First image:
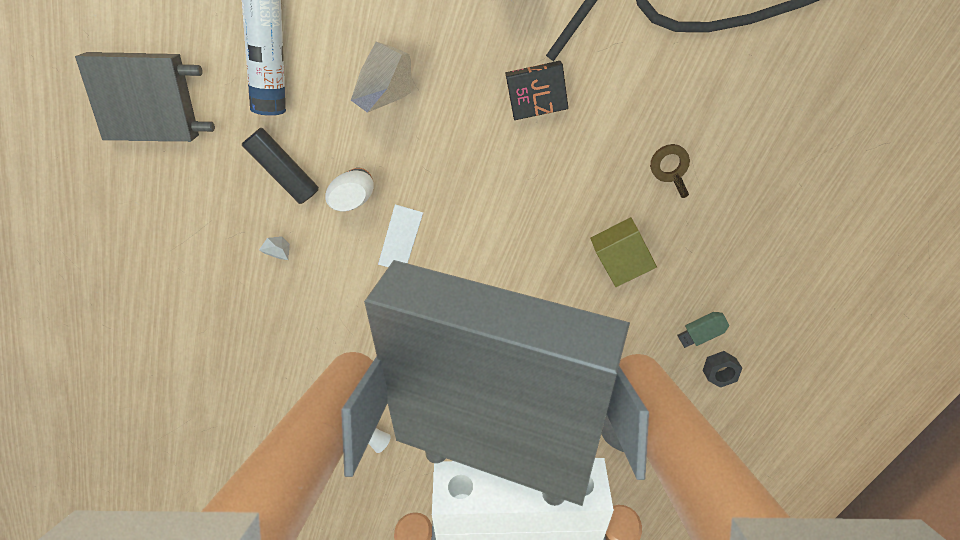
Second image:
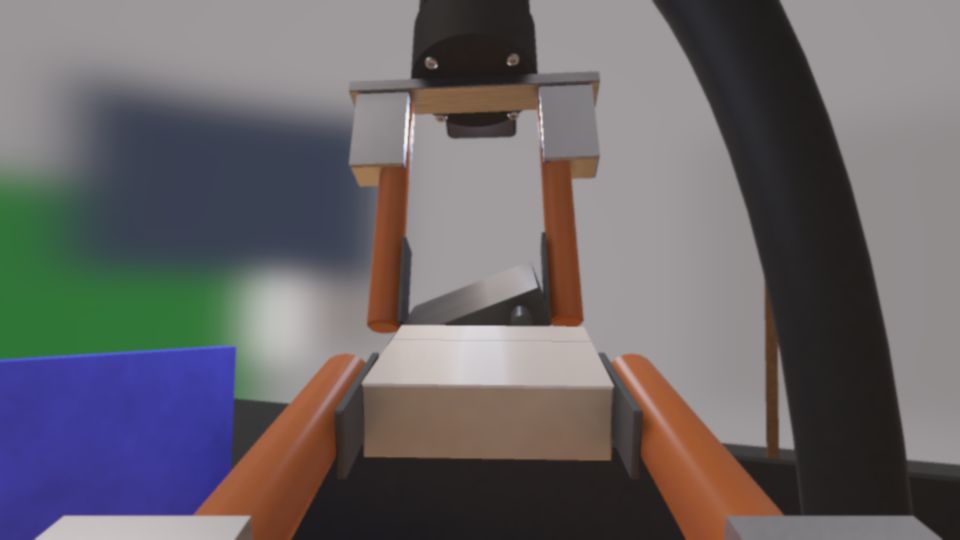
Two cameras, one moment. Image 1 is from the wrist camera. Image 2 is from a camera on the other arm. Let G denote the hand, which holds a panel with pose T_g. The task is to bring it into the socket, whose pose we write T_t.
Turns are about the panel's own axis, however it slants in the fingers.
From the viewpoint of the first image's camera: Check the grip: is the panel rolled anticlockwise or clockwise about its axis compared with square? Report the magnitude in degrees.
clockwise, 20°
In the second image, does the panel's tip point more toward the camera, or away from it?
toward
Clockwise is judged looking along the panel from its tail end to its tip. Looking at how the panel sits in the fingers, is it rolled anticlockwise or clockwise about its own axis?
clockwise
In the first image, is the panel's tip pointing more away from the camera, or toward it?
away
